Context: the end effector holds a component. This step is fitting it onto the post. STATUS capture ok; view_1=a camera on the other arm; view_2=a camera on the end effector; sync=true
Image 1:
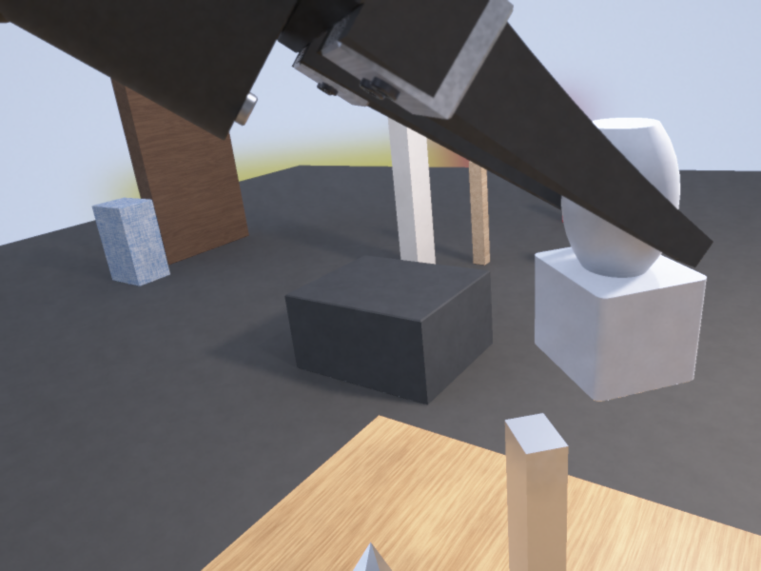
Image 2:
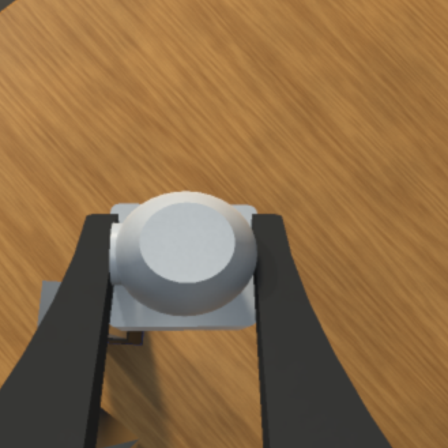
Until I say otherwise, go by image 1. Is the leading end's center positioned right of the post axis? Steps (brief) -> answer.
Leading end at [608, 359], post at [535, 432]
Gap along the axis ≈ 40.6 mm
Pushed straight on, it lands at [602, 494]
Its miss has a component of 67.8 px right
Scale that way ≈ 3.61 px/mm
Offset = 67.8 / 3.61 = 18.8 mm
Answer: Yes

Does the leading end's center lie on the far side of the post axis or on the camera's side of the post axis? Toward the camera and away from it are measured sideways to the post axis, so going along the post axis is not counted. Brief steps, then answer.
Leading end at [608, 359], post at [535, 432]
Gap along the axis ≈ 40.6 mm
Pushed straight on, it lands at [602, 494]
Its miss has a component of 54.9 px towards the camera
Scale that way ≈ 2.17 px/mm
Offset = 54.9 / 2.17 = 25.3 mm
Answer: Camera's side

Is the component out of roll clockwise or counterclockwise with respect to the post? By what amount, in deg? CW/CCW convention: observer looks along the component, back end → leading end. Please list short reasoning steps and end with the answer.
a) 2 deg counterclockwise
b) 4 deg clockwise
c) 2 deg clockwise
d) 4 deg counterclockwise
Across its leading end, its midline runs from [560, 369] to [653, 349]
Matched to the post, that would run from [559, 368] to [655, 351]
So it's rolled about 4° counterclockwise
Answer: d

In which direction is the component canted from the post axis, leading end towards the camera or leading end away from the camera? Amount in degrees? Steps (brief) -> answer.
If it were straight, the component would be seen about 62° from end-on
It's seen about 60° from end-on
Its back end leans 62 - 60 = 2° towards the camera, so its leading end points away from the camera
Answer: Away, 2 deg

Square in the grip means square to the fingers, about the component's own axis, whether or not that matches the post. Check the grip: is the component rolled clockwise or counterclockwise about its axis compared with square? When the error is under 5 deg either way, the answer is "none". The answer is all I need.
none
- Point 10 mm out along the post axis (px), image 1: [534, 405]
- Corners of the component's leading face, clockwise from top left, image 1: [532, 341], [617, 324], [697, 380], [595, 403]
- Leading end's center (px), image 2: [182, 276]
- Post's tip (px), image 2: [73, 306]
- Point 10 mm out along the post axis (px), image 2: [67, 303]
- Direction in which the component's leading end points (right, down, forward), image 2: [-0.12, 0.20, 0.97]
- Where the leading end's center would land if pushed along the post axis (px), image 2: [184, 291]
